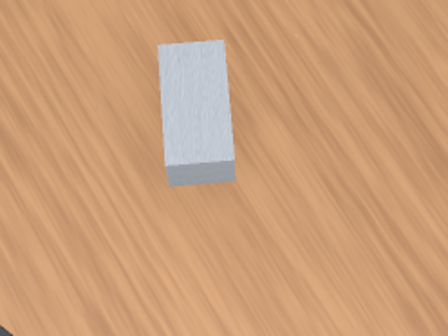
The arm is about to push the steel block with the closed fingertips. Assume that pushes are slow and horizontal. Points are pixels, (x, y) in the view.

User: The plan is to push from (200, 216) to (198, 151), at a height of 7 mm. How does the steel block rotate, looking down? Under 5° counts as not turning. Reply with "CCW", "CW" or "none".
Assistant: none
